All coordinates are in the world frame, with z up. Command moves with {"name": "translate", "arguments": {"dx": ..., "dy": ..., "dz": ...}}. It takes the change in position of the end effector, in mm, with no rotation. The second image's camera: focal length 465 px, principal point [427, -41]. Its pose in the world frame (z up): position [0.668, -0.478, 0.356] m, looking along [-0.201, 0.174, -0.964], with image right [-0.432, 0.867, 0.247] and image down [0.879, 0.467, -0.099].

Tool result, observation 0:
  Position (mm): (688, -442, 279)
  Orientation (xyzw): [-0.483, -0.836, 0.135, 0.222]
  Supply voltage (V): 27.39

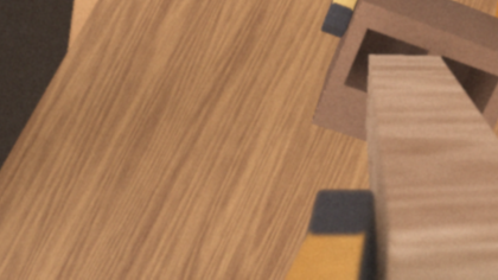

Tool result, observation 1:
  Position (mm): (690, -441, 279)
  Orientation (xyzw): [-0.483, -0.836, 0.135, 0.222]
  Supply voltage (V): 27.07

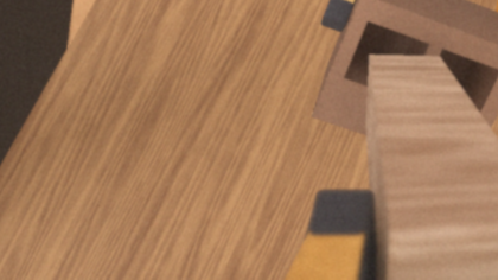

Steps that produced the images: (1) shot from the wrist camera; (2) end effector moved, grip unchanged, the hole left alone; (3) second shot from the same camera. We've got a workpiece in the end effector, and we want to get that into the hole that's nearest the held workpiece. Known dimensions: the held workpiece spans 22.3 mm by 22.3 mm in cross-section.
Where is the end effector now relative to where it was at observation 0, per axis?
(2, 1, 0)

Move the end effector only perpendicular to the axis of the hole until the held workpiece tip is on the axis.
{"name": "translate", "arguments": {"dx": -1, "dy": -7, "dz": 0}}

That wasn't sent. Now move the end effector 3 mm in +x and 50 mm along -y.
{"name": "translate", "arguments": {"dx": 3, "dy": -50, "dz": 0}}
